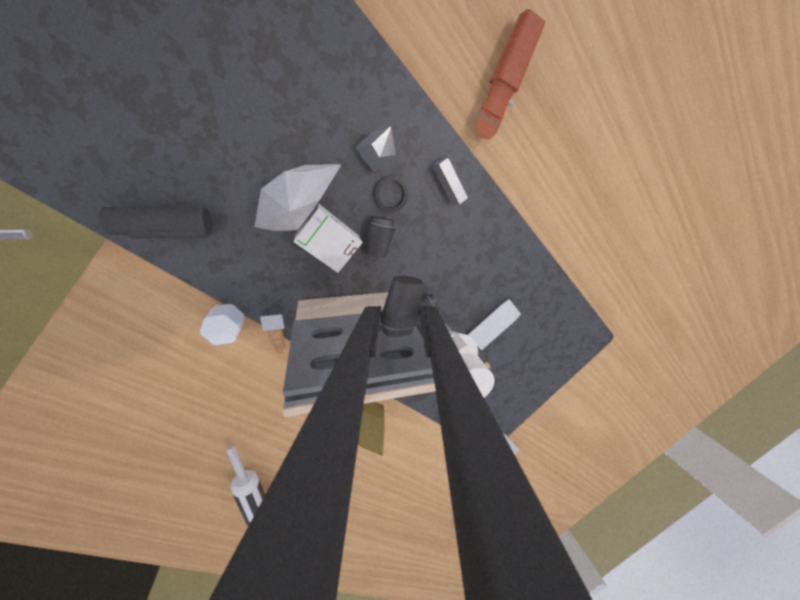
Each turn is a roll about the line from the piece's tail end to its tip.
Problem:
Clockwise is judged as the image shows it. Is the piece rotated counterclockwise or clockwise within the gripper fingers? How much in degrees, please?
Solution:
30° counterclockwise
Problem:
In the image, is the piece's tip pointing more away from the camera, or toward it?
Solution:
Away
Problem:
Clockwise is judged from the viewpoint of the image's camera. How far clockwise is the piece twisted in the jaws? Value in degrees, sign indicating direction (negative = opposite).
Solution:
-30
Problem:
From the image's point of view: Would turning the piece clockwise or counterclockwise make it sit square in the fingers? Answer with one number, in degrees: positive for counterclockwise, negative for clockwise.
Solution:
-30
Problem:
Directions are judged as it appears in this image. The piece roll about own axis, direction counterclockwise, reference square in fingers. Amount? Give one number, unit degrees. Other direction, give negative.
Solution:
30
